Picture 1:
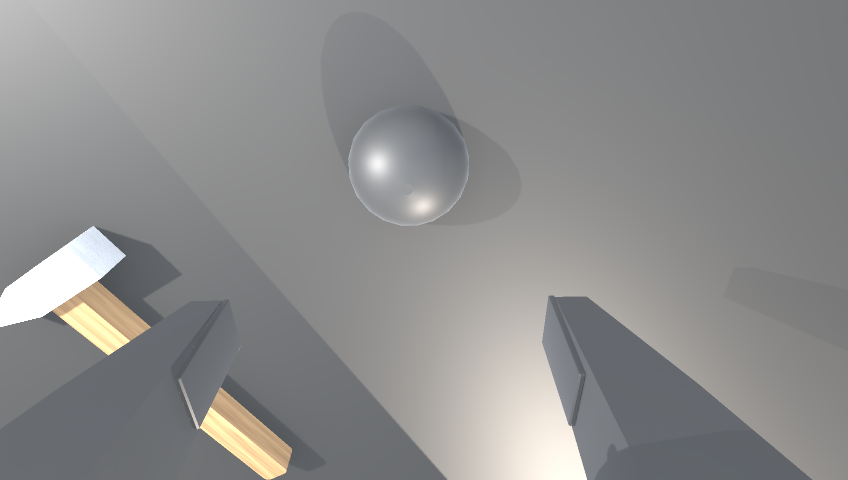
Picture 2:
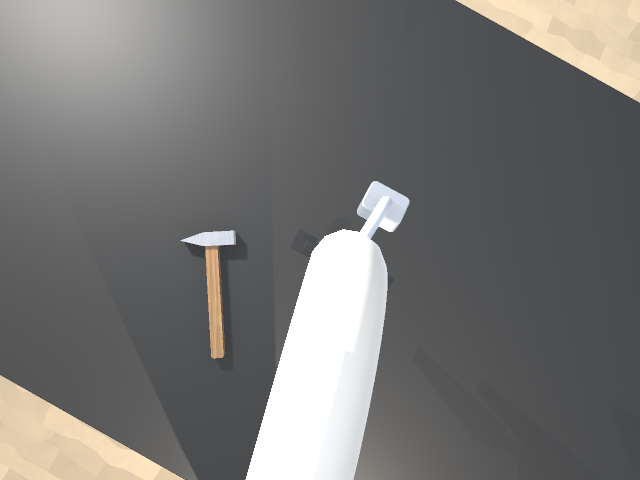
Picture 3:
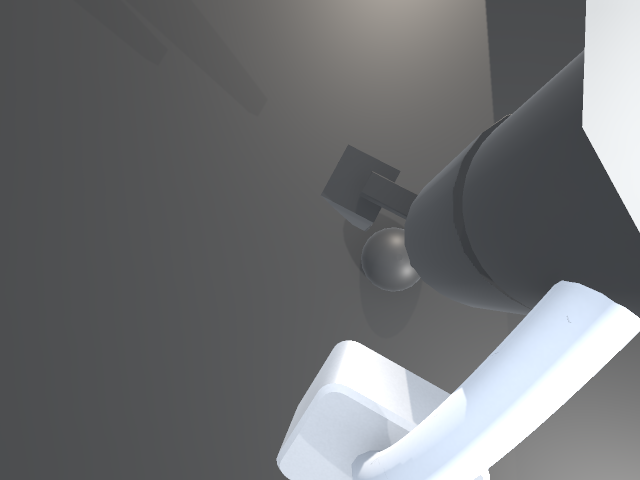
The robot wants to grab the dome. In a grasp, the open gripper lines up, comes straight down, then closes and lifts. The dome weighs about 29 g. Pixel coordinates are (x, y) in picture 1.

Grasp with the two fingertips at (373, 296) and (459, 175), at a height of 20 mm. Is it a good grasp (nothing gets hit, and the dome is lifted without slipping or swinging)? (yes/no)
no
